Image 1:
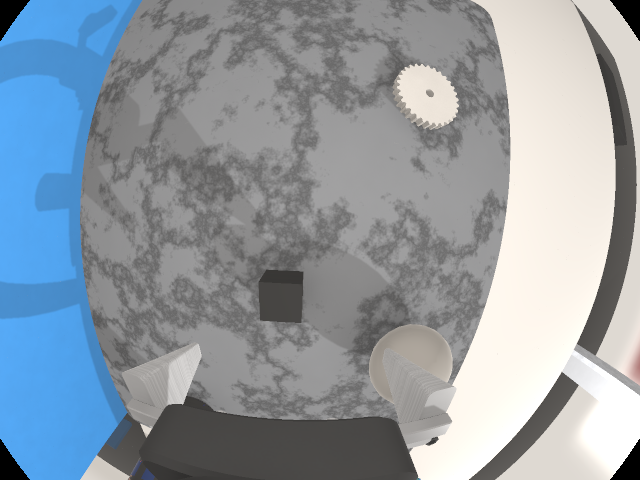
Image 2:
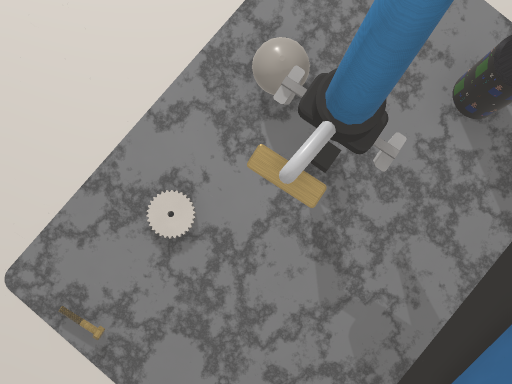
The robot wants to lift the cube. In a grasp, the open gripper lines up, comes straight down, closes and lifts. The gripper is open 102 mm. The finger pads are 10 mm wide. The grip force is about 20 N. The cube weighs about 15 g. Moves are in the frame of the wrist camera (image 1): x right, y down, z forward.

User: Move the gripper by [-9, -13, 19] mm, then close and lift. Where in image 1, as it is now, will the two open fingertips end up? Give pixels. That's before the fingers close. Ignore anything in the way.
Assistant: [200, 317] and [363, 323]

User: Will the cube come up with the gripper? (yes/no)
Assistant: no

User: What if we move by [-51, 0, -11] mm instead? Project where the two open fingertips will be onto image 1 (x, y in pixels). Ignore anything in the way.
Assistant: [126, 341] and [287, 367]

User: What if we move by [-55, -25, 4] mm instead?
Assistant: [131, 297] and [281, 312]
